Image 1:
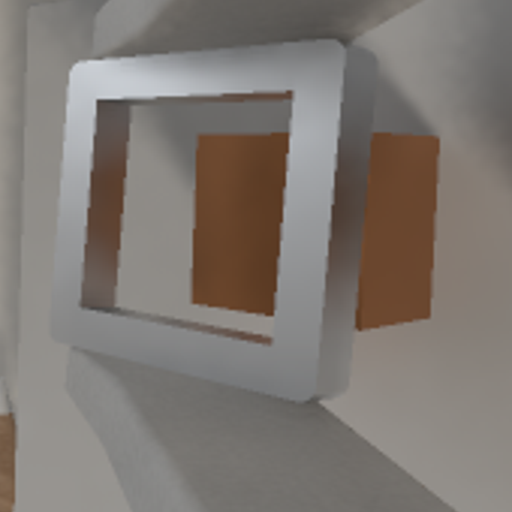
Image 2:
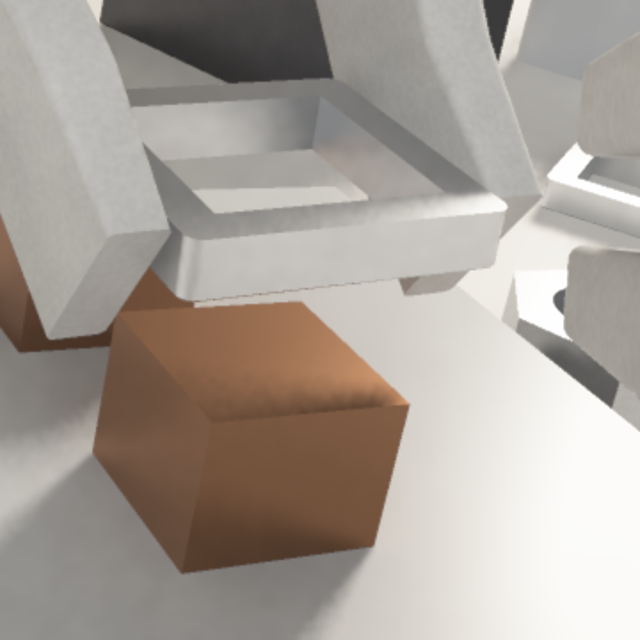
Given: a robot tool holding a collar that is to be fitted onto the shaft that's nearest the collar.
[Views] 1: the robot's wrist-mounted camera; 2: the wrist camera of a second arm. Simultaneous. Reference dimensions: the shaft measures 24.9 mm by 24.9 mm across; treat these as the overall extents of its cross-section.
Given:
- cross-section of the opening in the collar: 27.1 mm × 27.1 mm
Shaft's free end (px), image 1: x=272, y=225
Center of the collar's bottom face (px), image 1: x=210, y=213
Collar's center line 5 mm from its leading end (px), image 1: x=185, y=211
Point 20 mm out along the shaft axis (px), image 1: x=181, y=229
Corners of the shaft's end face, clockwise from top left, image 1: x=197, y=134, x=370, y=131, x=361, y=330, x=190, y=303
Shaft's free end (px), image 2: x=260, y=357
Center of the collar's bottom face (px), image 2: x=263, y=206
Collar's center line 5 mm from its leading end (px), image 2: x=270, y=165
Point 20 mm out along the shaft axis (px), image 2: x=294, y=195
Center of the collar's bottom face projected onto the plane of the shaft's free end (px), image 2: x=234, y=348
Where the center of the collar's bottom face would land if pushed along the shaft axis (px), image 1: x=290, y=211
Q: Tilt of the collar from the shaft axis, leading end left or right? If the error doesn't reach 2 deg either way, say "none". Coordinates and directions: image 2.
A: Right
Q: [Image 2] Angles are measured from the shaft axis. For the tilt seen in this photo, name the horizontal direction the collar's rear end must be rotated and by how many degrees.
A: Right, 3°
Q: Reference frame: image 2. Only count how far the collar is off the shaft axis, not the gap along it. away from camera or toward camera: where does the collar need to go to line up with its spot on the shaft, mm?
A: toward camera, 0.9 mm
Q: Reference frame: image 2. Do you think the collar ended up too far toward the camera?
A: No
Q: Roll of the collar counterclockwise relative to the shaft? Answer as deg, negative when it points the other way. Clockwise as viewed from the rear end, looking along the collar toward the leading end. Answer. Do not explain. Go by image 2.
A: 0
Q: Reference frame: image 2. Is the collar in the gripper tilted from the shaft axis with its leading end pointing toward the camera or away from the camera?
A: Away
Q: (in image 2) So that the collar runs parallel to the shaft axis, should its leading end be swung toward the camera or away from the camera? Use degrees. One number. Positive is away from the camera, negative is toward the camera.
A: -3
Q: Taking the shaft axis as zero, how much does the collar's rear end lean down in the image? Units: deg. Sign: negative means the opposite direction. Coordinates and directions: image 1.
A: -4
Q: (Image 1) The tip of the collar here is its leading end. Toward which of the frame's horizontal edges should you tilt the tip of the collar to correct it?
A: Toward the top edge
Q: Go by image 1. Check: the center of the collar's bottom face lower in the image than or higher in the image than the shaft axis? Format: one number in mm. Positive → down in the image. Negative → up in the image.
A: -1.8
